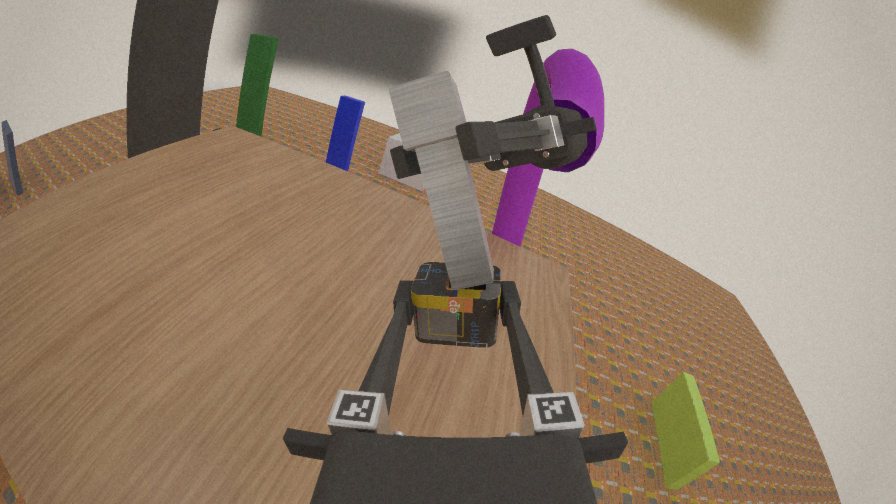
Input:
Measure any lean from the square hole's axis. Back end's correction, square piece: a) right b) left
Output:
a
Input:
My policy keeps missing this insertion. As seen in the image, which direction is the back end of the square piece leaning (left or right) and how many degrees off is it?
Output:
Left, 14.3 degrees
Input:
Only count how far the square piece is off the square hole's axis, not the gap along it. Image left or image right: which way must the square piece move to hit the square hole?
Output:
Image left
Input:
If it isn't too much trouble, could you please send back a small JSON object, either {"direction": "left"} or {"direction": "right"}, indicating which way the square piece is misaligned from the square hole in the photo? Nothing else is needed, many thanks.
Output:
{"direction": "right"}
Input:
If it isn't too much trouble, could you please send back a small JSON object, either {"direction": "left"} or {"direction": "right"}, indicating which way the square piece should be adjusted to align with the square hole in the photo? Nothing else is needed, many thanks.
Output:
{"direction": "left"}
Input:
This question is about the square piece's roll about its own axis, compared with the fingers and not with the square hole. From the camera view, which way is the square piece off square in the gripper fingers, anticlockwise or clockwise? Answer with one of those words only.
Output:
anticlockwise
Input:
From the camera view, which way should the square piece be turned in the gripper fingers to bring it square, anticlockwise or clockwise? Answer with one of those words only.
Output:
clockwise
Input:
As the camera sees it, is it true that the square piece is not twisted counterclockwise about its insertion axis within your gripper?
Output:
No
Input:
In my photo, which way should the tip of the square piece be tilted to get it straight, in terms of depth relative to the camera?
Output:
Away from the camera
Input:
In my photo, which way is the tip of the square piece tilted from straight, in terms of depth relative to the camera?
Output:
Toward the camera
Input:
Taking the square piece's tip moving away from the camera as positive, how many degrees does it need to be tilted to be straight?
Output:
13.3°
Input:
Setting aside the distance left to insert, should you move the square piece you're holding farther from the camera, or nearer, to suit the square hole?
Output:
Farther
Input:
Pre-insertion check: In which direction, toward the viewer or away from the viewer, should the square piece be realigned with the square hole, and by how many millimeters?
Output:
Away from the viewer, 9 mm
